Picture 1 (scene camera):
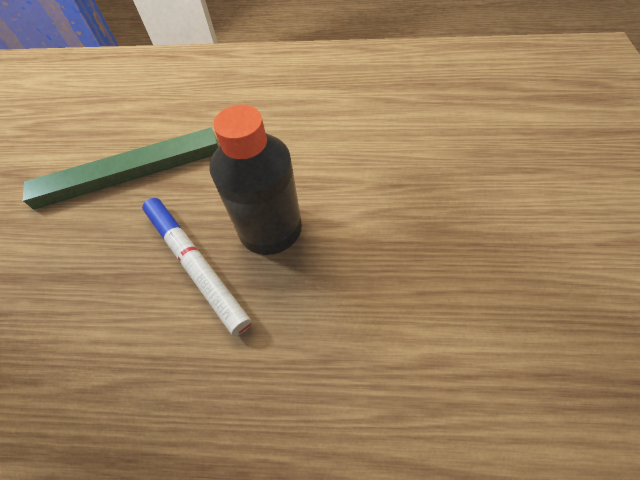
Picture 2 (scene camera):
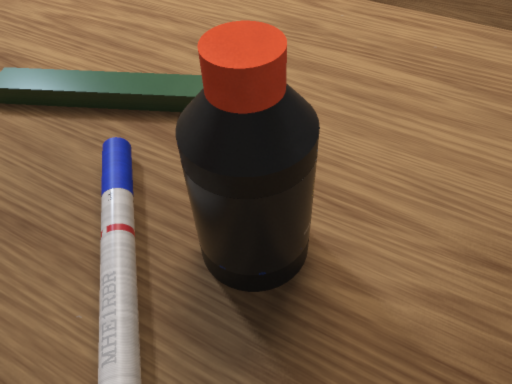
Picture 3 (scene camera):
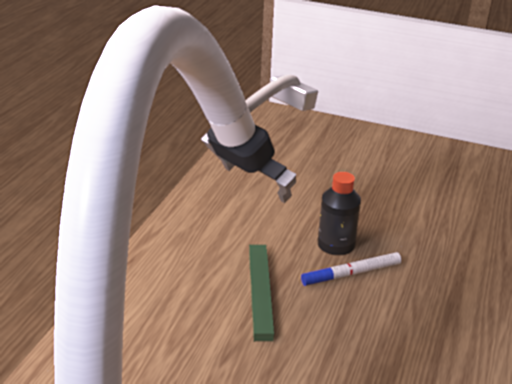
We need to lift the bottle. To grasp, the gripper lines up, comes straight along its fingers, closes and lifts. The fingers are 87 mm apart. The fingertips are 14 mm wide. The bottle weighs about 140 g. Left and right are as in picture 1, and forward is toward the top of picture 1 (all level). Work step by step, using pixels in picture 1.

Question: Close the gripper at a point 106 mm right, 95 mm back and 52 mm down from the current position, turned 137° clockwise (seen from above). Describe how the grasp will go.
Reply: Open fingertips: (218, 104) and (242, 207)
Their height above the table: 98 mm
Way in: clear.
The fingers overlap it by 16 mm from their tips.
Width at the pads: 29 mm
Once gripped, the pads press on it about 5° from head-on.
Weight: about 140 g
Center of mass: (259, 191)
The pads can hold that.
Answer: It's held firmly, and lifts cleanly.
